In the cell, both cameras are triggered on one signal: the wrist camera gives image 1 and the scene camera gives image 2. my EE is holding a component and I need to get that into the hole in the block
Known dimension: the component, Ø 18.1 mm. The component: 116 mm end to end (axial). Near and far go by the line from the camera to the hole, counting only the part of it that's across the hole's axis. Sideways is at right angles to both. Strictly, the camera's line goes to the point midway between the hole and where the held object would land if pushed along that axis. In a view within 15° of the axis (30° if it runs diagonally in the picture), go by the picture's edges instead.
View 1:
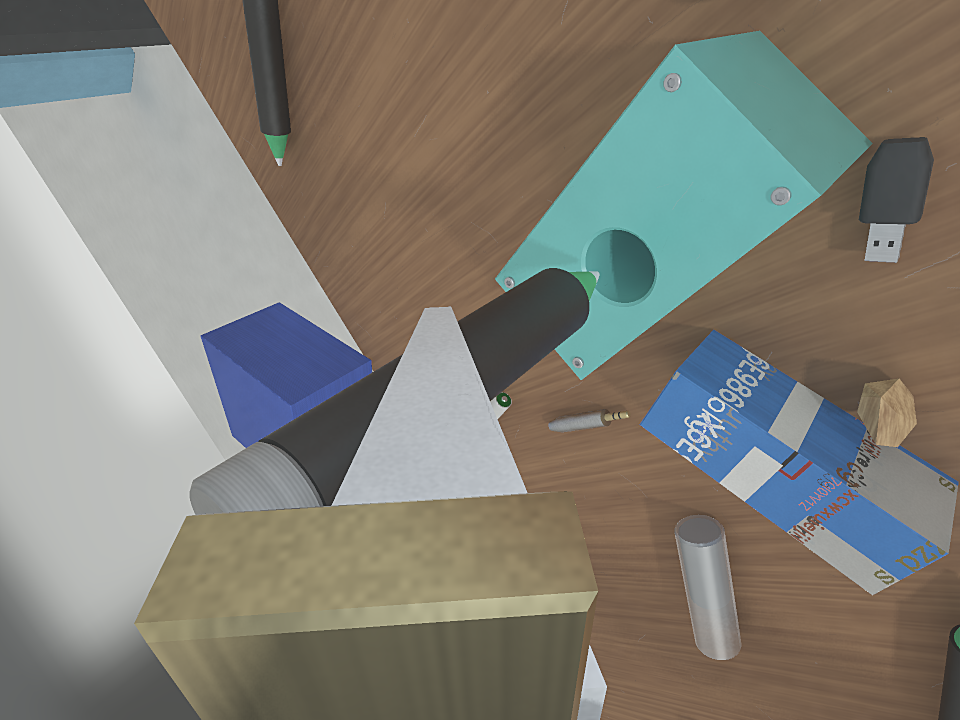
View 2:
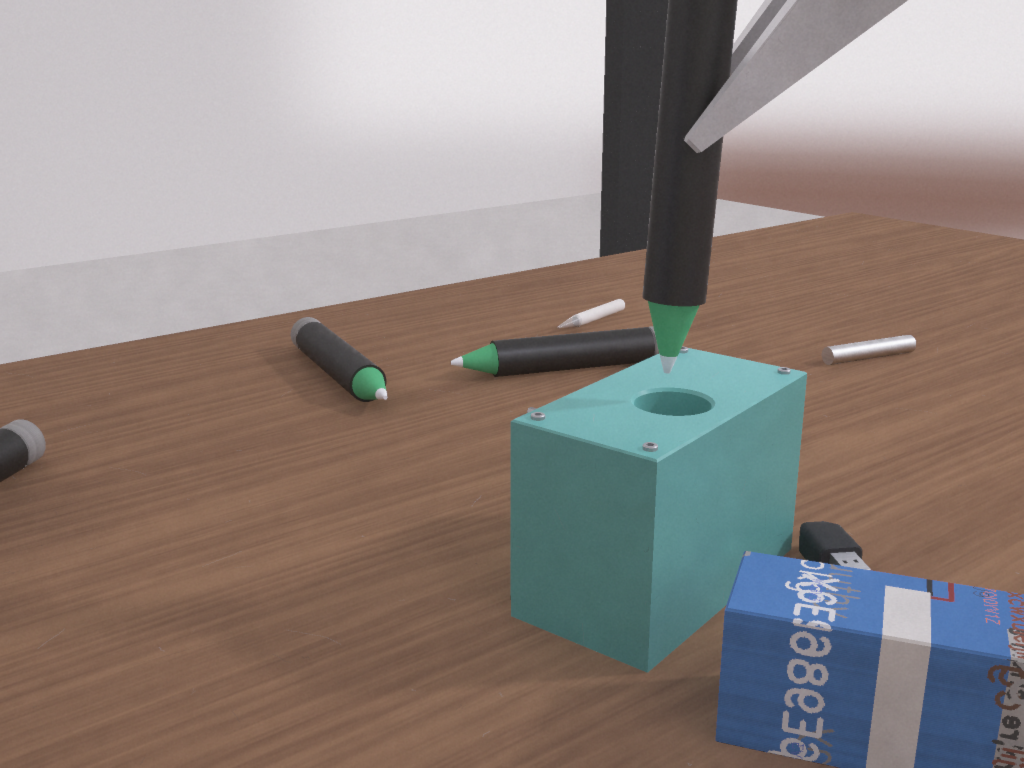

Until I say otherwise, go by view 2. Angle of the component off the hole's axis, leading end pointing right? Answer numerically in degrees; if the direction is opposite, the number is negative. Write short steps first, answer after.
Leading end at (666,372)
50 mm back along its center line: (683,201)
If it were straight, that would be at (675,201)
The difference has a component of 8.4 px right
At about 3.63 px/mm, that's 8.4 / 3.63 = 2.3 mm
Its tail end leans asin(2.3 / 50) = 3° that way, so its leading end points left
=> -3
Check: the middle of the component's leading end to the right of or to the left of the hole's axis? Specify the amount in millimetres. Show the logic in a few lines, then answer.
Leading end at (666,372), hole at (672,401)
Gap along the axis ≈ 8.6 mm
Pushed straight in, it lands at (665,400)
Its miss has a component of 7.3 px left
Scale that way ≈ 3.43 px/mm
Offset = 7.3 / 3.43 = 2.1 mm
=> 2.1 mm left
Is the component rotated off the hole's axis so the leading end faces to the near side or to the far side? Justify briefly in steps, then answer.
If it were straight, the component would be seen about 72° from end-on
It's seen about 74° from end-on
Its tail end leans 74 - 72 = 2° to the far side, so its leading end points to the near side
=> Near side
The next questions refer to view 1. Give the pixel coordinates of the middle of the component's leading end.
(596,274)
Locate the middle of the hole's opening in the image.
(617,268)
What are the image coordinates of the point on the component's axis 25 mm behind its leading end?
(552,305)
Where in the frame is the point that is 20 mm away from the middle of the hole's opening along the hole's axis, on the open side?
(581,292)
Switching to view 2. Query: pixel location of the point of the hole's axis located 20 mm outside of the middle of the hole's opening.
(676,335)
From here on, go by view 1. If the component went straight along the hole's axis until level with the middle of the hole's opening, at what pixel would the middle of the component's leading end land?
(611,264)
